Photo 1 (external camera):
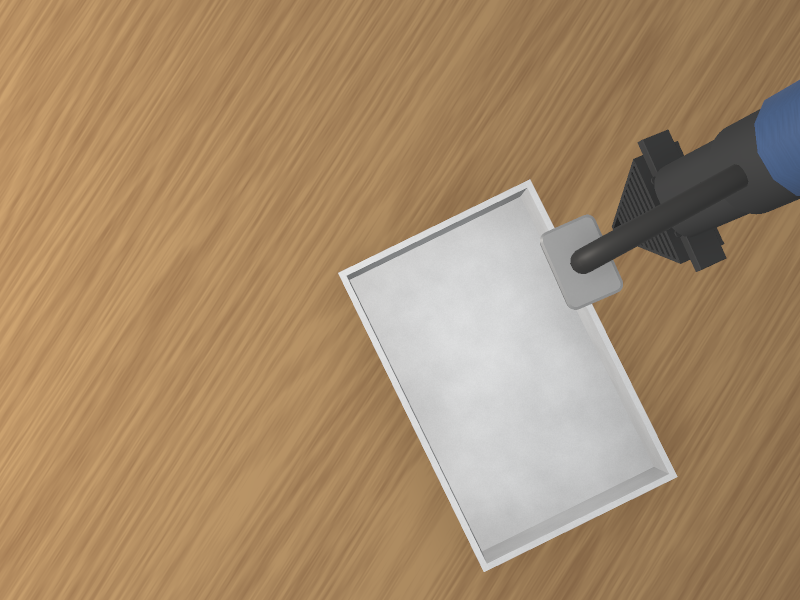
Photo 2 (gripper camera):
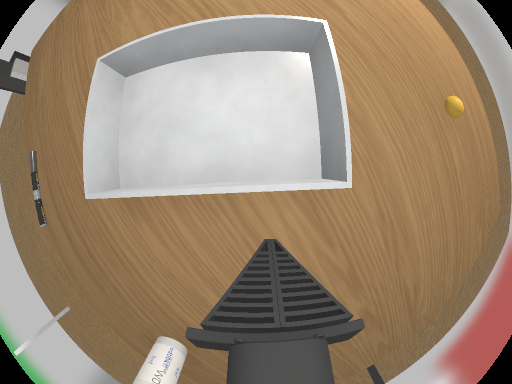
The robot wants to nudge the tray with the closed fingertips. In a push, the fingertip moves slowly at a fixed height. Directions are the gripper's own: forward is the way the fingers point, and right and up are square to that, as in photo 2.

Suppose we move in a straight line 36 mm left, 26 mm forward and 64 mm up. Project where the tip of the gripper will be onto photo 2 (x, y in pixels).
(218, 149)

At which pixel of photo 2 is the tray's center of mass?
(200, 107)

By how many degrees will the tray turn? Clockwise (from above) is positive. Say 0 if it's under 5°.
0

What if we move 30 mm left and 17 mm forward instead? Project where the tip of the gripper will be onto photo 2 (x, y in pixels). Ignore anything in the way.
(231, 229)
